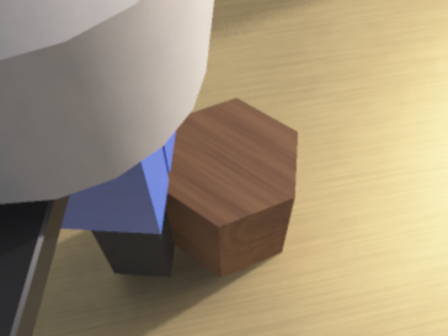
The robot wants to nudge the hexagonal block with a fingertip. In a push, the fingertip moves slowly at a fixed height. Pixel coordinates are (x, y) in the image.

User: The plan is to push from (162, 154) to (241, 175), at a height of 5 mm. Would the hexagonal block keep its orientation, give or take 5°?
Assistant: No
